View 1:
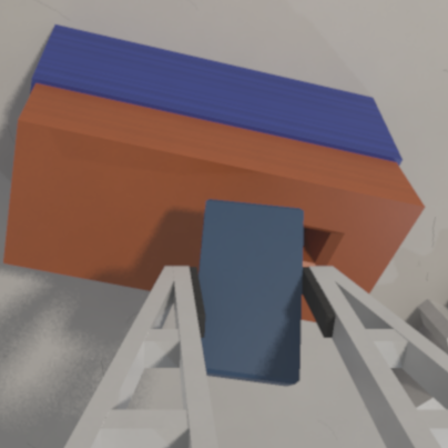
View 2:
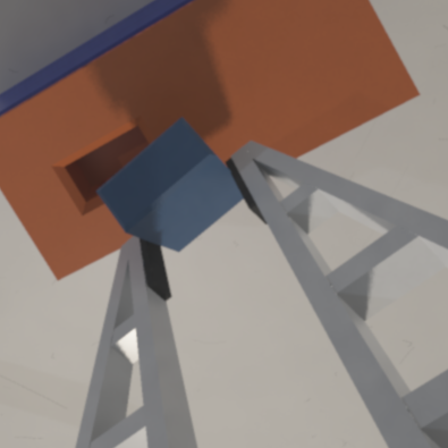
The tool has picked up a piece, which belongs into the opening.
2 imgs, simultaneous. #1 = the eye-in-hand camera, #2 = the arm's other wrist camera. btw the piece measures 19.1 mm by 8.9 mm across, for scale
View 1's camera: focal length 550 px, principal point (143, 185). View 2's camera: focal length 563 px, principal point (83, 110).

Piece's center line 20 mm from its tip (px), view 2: (175, 188)
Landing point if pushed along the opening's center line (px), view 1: (246, 182)
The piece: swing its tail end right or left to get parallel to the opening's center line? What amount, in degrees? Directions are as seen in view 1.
14.9° right
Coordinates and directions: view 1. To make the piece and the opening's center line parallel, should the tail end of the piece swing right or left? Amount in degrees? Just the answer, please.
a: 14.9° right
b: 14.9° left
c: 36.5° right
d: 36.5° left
a
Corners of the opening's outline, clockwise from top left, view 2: (62, 169), (137, 127), (160, 164), (84, 205)
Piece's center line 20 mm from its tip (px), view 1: (245, 307)
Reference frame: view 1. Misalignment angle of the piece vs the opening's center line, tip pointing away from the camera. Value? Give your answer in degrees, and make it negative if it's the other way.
-30.8
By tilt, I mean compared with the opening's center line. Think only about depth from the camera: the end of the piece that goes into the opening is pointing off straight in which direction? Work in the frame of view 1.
Toward the camera
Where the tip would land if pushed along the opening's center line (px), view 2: (198, 192)
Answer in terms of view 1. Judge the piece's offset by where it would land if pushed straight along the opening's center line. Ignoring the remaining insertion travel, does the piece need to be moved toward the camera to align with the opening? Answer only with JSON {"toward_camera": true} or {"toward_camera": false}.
{"toward_camera": false}
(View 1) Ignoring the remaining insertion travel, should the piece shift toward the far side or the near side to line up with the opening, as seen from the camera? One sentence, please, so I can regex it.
It should shift toward the far side.
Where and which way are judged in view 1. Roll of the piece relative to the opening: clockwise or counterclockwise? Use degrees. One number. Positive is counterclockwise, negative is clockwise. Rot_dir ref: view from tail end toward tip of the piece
12.8
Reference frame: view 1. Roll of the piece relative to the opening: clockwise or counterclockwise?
Counterclockwise
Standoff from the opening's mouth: 9.9 mm
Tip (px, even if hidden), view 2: (201, 207)
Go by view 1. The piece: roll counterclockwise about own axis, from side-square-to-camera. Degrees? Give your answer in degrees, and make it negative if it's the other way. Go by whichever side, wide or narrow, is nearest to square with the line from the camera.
-6.0
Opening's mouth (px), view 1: (284, 245)
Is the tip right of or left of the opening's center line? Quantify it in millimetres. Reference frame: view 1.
5.0 mm left
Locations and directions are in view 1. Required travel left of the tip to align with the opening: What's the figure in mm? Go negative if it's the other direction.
-5.0
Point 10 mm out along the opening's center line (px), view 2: (106, 179)
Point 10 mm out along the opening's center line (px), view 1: (291, 275)
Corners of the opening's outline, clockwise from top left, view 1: (250, 221), (333, 238), (316, 269), (236, 253)
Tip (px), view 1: (251, 209)
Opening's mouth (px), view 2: (110, 166)
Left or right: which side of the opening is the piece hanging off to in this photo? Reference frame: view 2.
right
